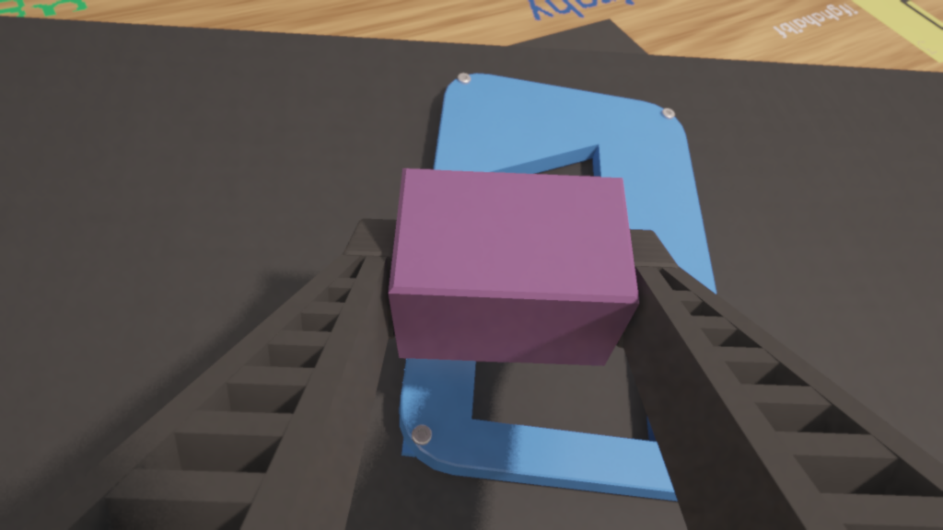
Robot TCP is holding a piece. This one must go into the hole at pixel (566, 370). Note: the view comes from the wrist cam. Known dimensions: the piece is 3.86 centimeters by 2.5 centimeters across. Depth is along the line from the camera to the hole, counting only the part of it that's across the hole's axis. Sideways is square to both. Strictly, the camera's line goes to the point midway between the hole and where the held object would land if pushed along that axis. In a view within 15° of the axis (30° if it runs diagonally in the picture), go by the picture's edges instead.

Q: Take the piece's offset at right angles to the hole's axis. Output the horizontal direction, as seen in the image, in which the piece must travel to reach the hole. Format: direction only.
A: right

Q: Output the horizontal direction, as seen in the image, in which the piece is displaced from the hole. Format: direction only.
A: left

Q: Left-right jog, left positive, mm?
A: -18.6 mm

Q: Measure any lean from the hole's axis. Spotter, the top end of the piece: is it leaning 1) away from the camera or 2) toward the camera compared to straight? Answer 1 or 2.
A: 2

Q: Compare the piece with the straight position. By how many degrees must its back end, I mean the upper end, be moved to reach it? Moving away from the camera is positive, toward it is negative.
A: +6°

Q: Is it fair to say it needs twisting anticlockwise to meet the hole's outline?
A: No

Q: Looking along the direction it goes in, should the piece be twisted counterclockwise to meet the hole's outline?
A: No.

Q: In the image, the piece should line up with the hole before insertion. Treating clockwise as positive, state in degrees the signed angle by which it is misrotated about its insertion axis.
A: -3°

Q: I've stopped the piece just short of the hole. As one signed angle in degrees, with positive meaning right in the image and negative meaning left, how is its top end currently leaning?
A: -5°

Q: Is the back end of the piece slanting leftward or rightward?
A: It slants leftward.

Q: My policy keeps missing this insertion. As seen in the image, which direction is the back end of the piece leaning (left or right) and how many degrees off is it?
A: Left, 5 degrees
